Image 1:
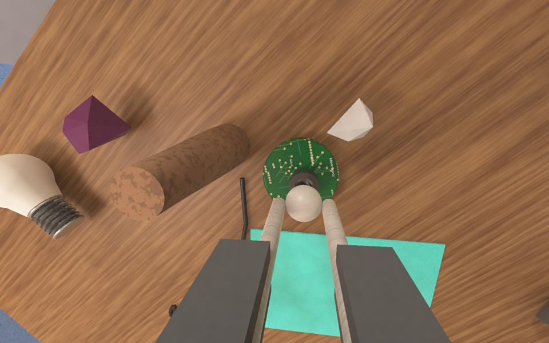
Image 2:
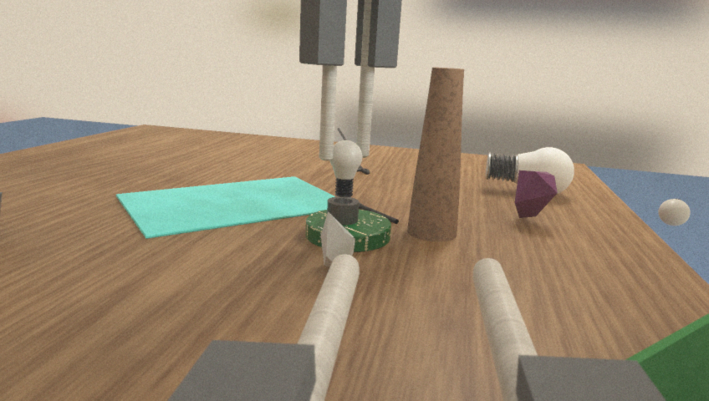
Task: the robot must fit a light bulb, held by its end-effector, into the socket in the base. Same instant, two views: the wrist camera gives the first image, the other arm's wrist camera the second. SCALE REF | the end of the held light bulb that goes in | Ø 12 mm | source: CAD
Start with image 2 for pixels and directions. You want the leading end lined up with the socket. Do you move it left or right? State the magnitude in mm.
0.2 mm left
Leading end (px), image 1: (303, 188)
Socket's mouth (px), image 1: (304, 187)
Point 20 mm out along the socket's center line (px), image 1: (304, 197)
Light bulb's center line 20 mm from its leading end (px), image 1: (303, 199)
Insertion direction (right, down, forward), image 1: [0.11, -0.26, 0.96]
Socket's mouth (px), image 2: (343, 200)
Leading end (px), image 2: (343, 195)
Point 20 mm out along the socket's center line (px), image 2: (344, 170)
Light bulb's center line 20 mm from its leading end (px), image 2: (345, 164)
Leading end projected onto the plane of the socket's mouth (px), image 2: (343, 200)
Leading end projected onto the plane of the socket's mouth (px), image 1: (303, 187)
